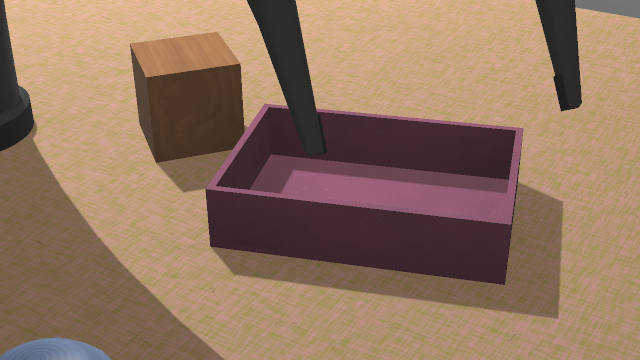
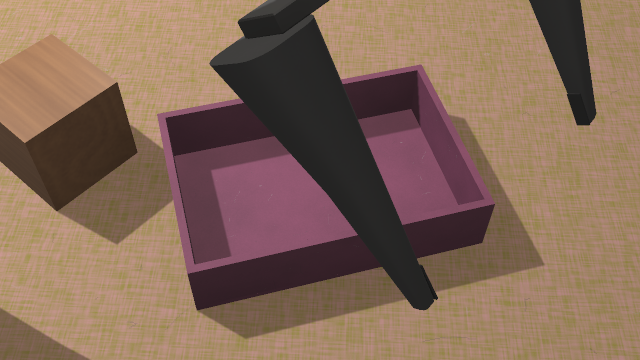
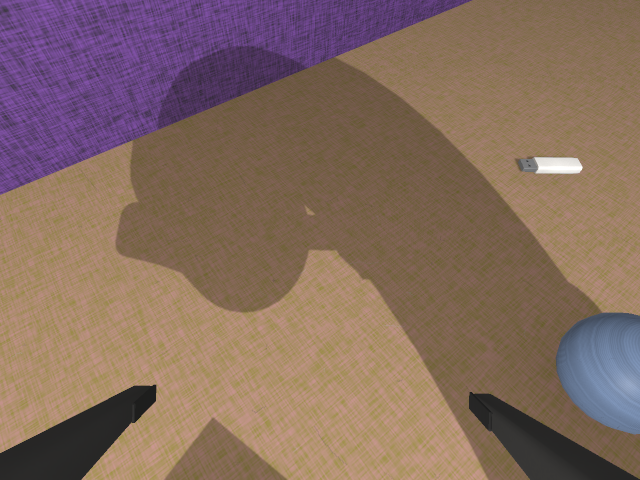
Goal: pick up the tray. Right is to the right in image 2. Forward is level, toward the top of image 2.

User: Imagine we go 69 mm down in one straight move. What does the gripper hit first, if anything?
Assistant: Nothing
